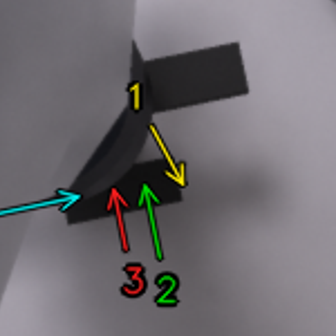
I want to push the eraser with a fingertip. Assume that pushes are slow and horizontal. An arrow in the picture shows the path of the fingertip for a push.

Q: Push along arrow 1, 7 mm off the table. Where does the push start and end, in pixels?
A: From [151, 125] to [182, 183]

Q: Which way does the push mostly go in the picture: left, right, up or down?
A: down

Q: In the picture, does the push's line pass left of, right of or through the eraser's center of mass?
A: Right of it

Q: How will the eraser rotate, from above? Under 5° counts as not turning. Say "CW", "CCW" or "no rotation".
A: CW
